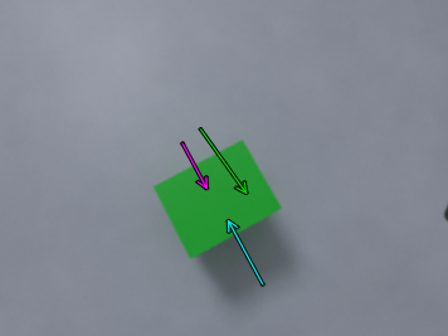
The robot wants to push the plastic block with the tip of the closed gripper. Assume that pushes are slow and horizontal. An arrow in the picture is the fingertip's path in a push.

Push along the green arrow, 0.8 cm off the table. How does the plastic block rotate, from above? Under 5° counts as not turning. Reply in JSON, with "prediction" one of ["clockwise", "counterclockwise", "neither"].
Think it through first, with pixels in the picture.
The push goes from (200, 128) to (246, 193).
In the picture, it goes mostly down.
The center of mass is at (217, 203).
The push's line passes right of the center of mass.
Pushing down, right of the center of mass, turns it clockwise.
Answer: {"prediction": "clockwise"}
